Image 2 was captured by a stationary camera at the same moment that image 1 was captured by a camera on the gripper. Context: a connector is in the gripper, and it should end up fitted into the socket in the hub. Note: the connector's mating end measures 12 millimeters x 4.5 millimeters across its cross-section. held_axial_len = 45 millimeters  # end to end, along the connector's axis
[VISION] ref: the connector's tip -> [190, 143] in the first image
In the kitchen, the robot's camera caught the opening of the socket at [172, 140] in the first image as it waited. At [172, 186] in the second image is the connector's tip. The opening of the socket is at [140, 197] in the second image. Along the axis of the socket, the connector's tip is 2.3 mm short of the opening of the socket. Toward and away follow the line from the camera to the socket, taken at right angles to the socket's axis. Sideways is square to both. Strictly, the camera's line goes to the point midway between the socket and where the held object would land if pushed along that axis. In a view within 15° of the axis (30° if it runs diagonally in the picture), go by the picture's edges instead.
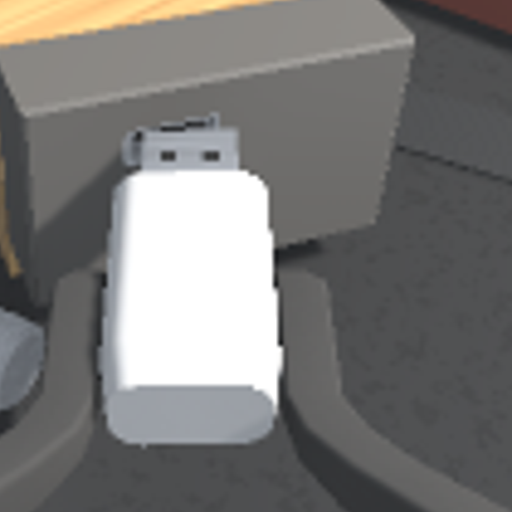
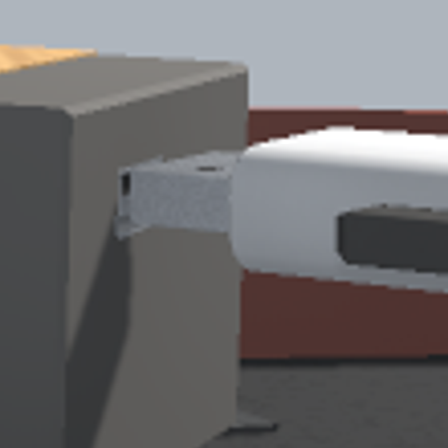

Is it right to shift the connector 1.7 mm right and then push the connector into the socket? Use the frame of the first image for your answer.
Not yet. That move goes the wrong way. Tilt the connector's back end 18.6° right and 11.3° farther from the camera, pivoting on its tip. Roll it 3.7° clockwise, as seen from its back end. Shift the connector 1.7 mm left. Then guide it straight in.

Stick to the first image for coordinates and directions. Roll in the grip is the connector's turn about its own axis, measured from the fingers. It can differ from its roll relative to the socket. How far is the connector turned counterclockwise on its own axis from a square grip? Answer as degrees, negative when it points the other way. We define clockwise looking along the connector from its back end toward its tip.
1.3
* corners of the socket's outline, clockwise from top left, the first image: [128, 134], [217, 116], [214, 145], [128, 163]
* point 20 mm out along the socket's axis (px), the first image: [232, 238]
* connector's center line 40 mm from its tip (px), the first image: [190, 378]
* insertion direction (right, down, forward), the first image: [-0.37, -0.64, 0.67]
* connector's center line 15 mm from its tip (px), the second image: [321, 200]
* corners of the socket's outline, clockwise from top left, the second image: [119, 174], [161, 160], [160, 218], [117, 234]
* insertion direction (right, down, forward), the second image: [-0.97, -0.08, 0.23]
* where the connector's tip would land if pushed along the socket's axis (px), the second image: [145, 185]
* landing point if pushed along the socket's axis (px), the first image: [183, 132]

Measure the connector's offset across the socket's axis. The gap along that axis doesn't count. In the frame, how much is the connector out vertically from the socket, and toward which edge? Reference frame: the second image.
1.0 mm, toward the top edge
